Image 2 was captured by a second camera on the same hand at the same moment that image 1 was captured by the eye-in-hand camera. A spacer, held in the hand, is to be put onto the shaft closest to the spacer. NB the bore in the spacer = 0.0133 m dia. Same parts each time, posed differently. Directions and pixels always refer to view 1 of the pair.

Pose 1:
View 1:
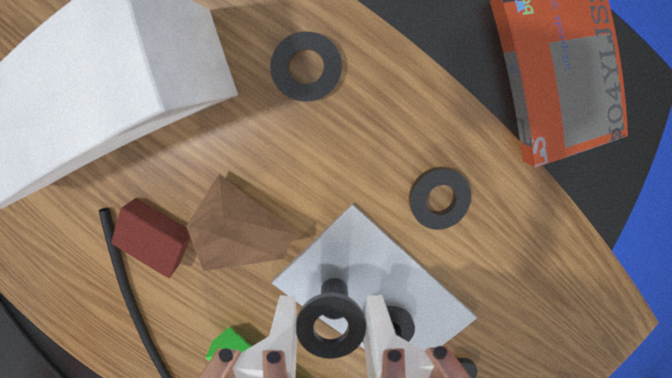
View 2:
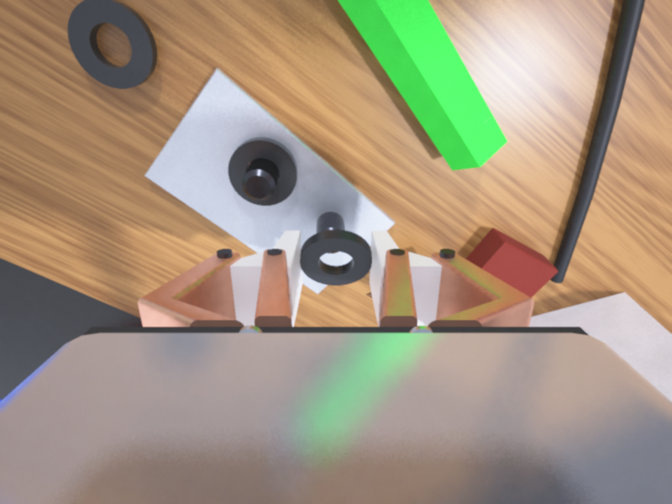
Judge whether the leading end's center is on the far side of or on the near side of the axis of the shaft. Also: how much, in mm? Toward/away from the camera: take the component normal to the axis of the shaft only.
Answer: 0.1 mm to the near side

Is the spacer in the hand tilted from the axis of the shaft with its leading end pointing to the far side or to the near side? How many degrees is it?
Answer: 16 deg to the far side

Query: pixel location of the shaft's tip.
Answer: [334, 311]

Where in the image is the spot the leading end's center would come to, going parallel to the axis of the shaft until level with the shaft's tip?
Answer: [330, 310]

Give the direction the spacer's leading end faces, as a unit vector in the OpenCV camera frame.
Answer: [-0.04, -0.04, 1.00]

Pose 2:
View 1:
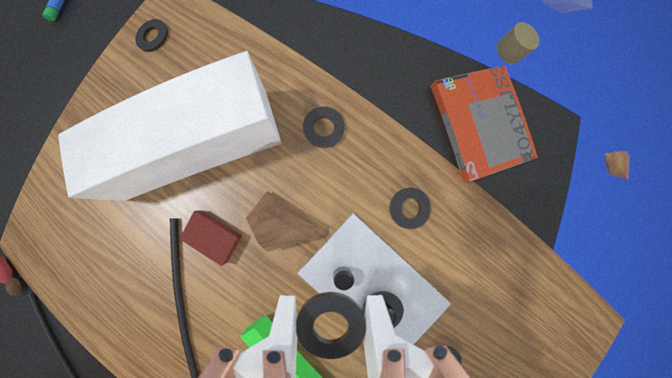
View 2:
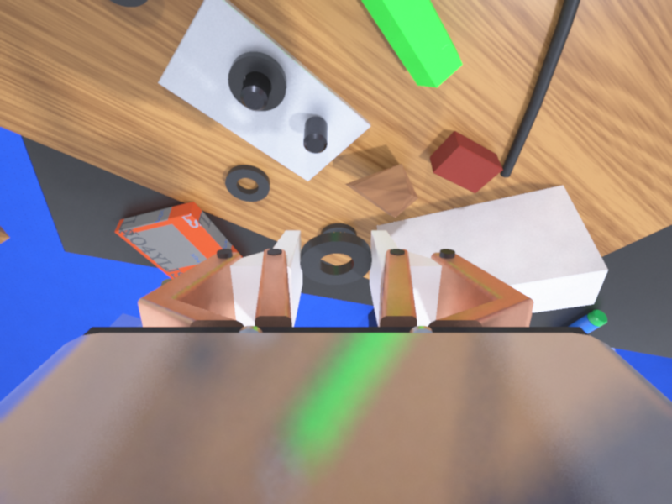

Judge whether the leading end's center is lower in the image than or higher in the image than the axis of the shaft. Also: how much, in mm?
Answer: 2.5 mm lower

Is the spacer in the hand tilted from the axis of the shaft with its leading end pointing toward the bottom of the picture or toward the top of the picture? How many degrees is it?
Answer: 2 deg up

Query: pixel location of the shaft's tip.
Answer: [344, 281]

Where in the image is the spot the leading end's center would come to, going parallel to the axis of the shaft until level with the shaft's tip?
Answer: [326, 285]

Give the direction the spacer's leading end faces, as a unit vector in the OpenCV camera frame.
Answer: [0.00, 0.03, 1.00]

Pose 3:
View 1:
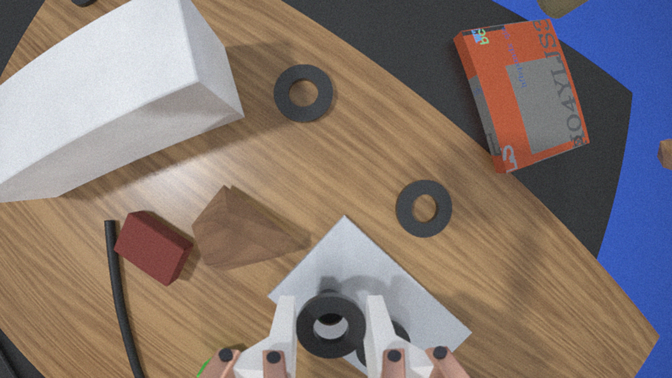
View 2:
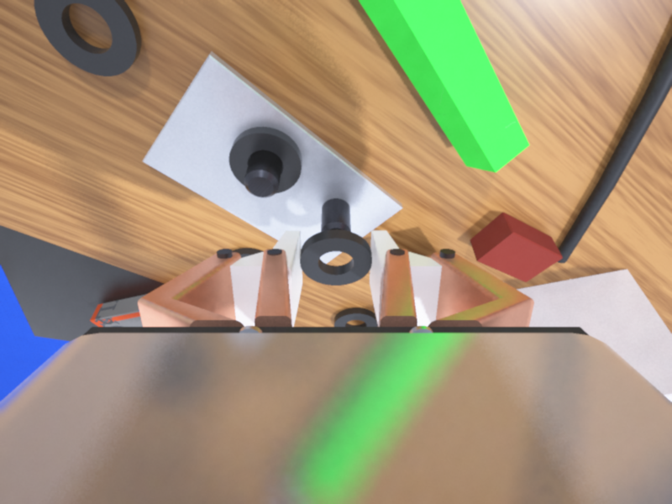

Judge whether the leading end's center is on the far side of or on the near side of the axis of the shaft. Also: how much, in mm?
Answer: 0.0 mm

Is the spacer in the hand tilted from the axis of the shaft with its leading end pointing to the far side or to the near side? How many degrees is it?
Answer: 0 deg

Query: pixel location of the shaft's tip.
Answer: [329, 314]

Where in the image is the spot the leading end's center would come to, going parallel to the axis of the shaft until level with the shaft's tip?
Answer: [329, 314]

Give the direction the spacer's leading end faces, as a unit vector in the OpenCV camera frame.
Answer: [-0.04, -0.04, 1.00]
